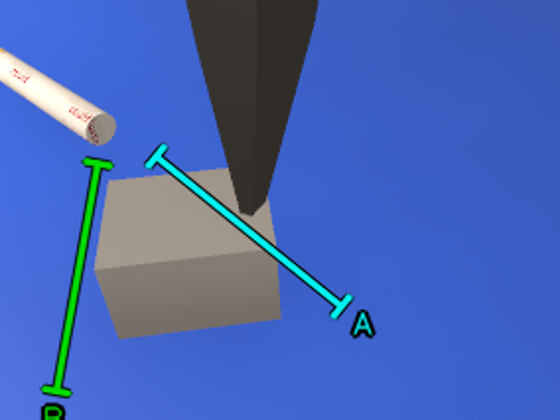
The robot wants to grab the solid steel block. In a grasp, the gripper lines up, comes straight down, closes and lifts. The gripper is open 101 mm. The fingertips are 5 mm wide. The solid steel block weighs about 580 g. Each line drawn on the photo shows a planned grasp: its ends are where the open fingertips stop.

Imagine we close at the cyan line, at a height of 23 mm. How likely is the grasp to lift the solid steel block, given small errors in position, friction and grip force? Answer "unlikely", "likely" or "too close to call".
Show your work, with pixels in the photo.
Open fingertips: (156, 156) and (341, 306)
Way in: clear.
The fingers overlap it by 10 mm from their tips.
They meet a corner or a slope.
That's too steep for friction to hold.
Answer: unlikely
